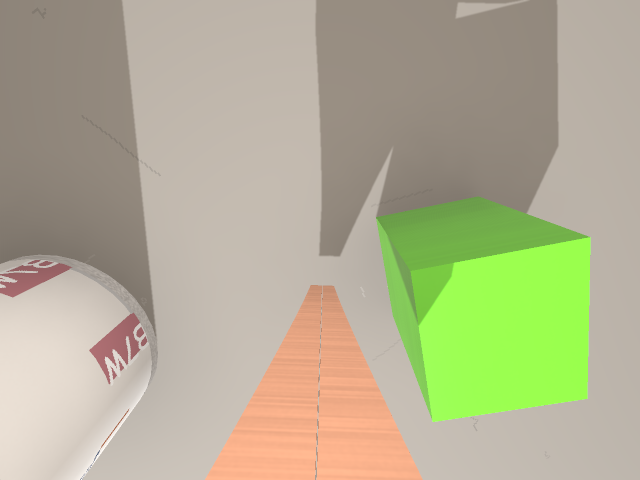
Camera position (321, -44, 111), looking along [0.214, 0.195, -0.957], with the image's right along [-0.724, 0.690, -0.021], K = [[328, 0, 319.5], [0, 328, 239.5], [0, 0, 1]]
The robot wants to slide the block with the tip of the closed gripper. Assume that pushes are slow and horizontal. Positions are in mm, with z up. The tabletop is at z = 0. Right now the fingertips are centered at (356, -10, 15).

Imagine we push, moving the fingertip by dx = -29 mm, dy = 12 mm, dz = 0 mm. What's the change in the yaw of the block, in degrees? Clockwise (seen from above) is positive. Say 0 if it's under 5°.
13
